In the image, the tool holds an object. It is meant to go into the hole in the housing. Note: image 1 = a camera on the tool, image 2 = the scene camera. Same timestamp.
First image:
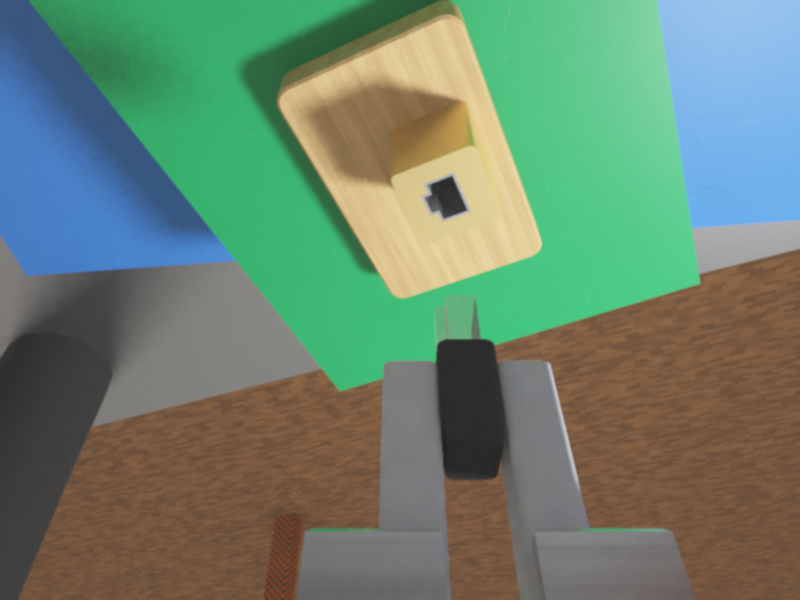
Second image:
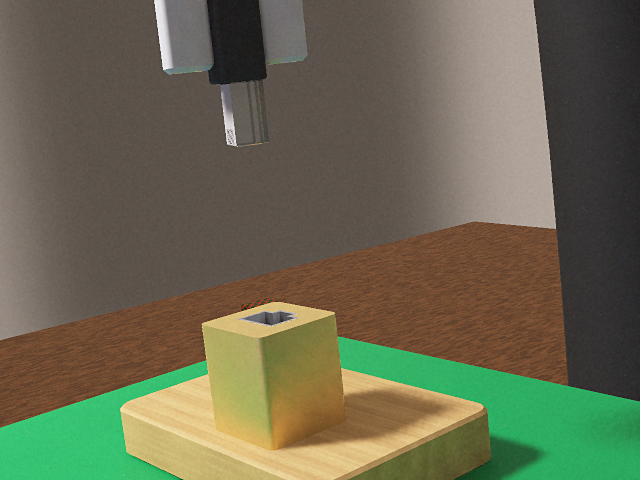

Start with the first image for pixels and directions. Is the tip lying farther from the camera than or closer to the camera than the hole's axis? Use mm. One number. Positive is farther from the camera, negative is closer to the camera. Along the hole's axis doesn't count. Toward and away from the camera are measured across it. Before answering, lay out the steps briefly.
The first image: tip at (458, 313), hole at (447, 197)
The second image: tip at (245, 144), hole at (268, 318)
Let g be the gap along the axis, d the offset away from the first image's camera, and s the offset to the right in the first image
s ≈ -0.7 mm
In the first image it looks 26.1 mm out along the axis: 0.54 g + 0.84 d = 26.1
In the second image it looks 42.4 mm out along the axis: 0.97 g + 0.23 d - 0.09 s = 42.4
Solving: g = 42.8 mm, d = 3.6 mm
Answer: +3.6
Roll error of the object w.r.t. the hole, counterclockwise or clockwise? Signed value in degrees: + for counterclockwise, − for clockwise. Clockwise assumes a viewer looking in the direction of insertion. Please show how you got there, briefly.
Across its tip, its midline runs from (439, 313) to (477, 313)
Matched to the hole, that would run from (440, 318) to (476, 307)
So it's rolled about 24° clockwise
Answer: -24
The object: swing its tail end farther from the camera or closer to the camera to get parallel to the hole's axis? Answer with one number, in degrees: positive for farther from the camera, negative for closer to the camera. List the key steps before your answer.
Tip at (458, 313)
30 mm back along its center line: (469, 420)
If it were straight, that would be at (470, 420)
The difference has a component of 0.6 px farther from the camera
At about 3.16 px/mm, that's 0.6 / 3.16 = 0.2 mm
Its tail end leans asin(0.2 / 30) = 0° that way
Answer: 0
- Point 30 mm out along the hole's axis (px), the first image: (455, 266)
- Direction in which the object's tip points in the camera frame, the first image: [0.00, -0.68, 0.74]
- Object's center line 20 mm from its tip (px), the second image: (235, 60)
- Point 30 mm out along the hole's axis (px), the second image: (253, 198)
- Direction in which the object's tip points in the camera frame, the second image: [0.10, 0.98, 0.17]
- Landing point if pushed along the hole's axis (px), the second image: (265, 315)
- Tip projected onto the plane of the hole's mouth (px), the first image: (446, 208)
